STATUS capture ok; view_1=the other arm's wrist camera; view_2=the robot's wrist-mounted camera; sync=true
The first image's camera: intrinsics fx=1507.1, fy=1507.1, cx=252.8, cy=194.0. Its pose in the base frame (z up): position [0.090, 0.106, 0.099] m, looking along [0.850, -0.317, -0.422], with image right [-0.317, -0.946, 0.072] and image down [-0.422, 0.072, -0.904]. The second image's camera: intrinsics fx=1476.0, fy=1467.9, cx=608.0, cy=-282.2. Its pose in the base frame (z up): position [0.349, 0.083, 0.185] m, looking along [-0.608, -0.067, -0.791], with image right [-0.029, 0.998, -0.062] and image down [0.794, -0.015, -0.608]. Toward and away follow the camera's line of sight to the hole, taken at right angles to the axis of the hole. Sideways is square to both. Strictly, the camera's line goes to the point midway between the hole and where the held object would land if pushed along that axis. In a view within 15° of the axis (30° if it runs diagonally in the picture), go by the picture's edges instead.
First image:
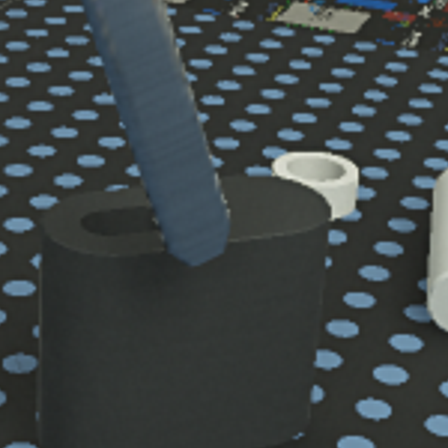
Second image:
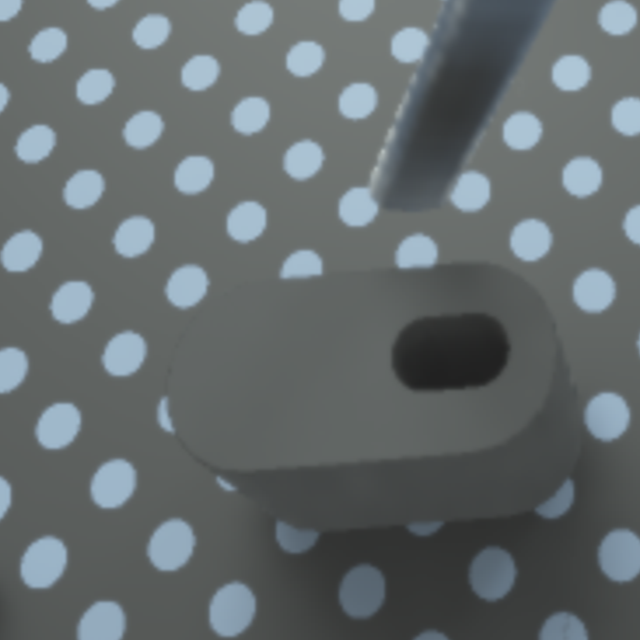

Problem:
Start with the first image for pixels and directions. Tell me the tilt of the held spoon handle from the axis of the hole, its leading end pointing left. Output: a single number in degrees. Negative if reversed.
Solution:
-18

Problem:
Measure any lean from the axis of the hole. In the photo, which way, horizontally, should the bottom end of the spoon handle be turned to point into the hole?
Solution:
Left
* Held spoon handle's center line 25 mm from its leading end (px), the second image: (441, 123)
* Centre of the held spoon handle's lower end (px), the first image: (204, 255)
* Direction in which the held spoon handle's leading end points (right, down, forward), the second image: [-0.28, 0.61, 0.74]

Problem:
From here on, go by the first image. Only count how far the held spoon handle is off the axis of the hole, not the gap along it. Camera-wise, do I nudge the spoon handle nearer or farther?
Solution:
farther

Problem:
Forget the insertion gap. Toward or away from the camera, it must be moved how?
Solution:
Away from the camera
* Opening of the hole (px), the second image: (450, 351)
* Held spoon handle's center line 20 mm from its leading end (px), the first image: (169, 146)
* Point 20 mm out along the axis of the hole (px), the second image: (424, 305)
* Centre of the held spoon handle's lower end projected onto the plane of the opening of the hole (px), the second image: (407, 206)
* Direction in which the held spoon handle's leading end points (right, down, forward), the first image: [0.23, 0.81, 0.54]
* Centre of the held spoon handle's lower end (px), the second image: (404, 200)
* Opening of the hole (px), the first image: (126, 220)
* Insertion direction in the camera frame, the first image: [-0.07, 0.90, 0.42]
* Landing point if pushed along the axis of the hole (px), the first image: (203, 269)

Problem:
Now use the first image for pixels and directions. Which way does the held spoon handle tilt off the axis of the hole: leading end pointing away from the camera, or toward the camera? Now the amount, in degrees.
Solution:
Away, 8°

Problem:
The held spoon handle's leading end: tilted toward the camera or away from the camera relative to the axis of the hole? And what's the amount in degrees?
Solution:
Away, 8°
